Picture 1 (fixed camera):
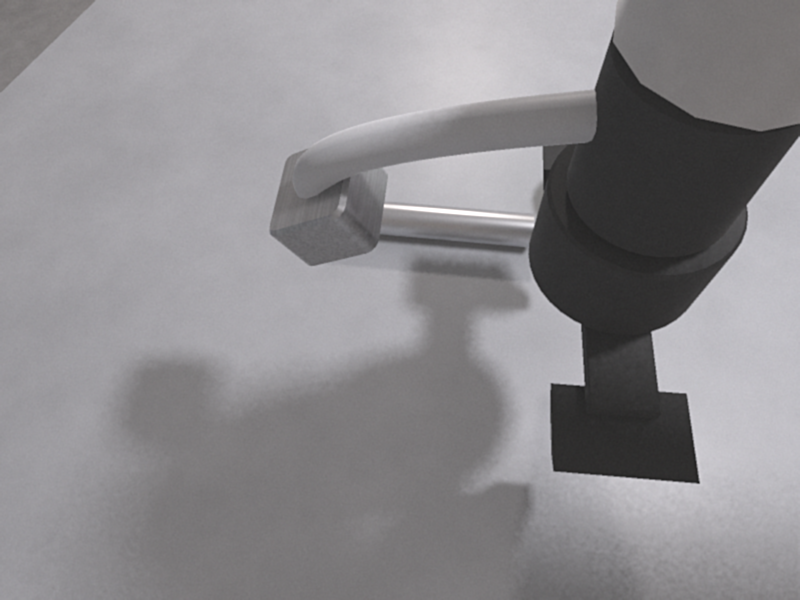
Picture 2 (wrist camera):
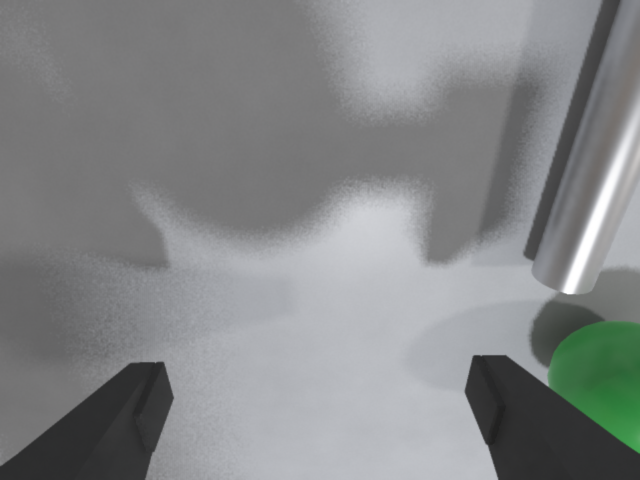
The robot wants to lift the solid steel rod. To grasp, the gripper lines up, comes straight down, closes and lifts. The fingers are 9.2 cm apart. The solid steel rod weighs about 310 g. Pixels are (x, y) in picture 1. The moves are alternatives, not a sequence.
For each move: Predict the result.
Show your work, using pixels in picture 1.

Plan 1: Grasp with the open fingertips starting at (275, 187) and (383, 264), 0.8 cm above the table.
Way in: clear.
The fingers overlap it by 1.2 cm from their tips.
They only catch its edge, so the first finger pushes it aside.
Answer: A finger catches its edge, and pushes it aside.

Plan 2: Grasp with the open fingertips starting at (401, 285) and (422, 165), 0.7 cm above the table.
Way in: clear.
The fingers overlap it by 1.4 cm from their tips.
Width at the pads: 2.0 cm
Once gripped, the pads press on it head-on.
Weight: about 310 g
Center of mass: (432, 222), 1.2 cm horizontally from the middle of where it's gripped
The pads can hold that.
Answer: It's held firmly, and lifts cleanly.

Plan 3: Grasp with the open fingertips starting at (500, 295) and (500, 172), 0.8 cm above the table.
Way in: clear.
The fingers overlap it by 1.3 cm from their tips.
Width at the pads: 2.0 cm
Once gripped, the pads press on it head-on.
Weight: about 310 g
Center of mass: (432, 222), 4.2 cm horizontally from the middle of where it's gripped
The pads can hold that.
Answer: It's held firmly, and lifts cleanly.

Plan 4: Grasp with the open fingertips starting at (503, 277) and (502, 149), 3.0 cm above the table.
Way in: clear.
Between the pads: nothing. They close 0.9 cm short of it.
Answer: The fingers miss it, and close on air.
